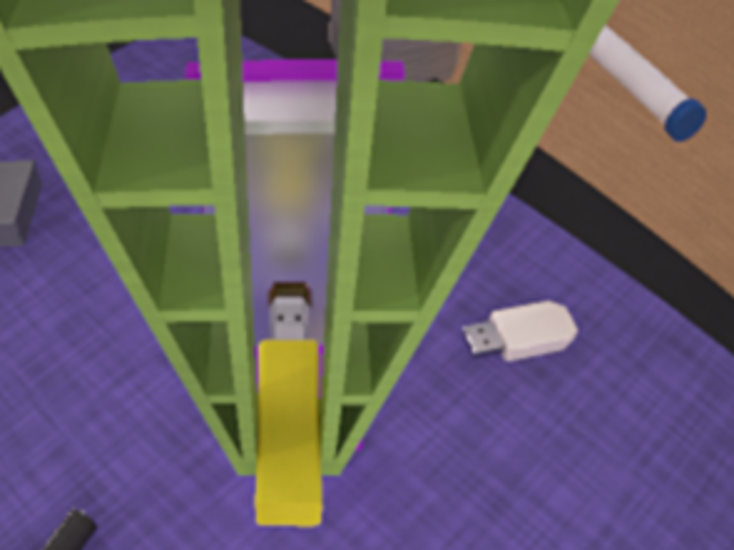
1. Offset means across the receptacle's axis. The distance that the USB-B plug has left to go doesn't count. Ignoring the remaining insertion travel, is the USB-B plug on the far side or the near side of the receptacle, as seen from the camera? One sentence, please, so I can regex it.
It is on the near side.
